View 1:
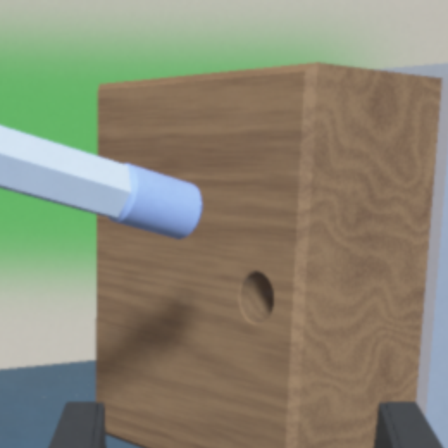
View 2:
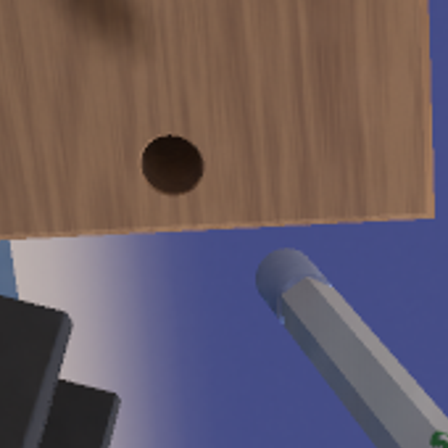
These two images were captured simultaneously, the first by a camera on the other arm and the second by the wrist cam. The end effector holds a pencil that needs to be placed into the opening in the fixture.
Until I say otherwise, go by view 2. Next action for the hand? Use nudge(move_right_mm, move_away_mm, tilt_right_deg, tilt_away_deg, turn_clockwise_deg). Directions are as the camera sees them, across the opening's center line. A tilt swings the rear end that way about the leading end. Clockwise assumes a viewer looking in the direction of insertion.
nudge(-16.4, -8.3, -13, 3, 0)
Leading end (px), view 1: x=188, y=213
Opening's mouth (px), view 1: x=255, y=297
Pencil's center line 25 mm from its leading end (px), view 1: x=52, y=173
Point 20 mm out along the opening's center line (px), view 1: x=169, y=303
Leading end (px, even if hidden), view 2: x=283, y=275
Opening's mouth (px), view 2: x=171, y=165
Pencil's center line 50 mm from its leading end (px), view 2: x=384, y=399
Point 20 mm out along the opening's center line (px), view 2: x=168, y=209
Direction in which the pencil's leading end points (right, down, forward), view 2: [-0.36, -0.45, 0.81]
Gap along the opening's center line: 24.0 mm
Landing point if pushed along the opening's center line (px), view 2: x=278, y=219
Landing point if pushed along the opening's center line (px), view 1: x=296, y=213
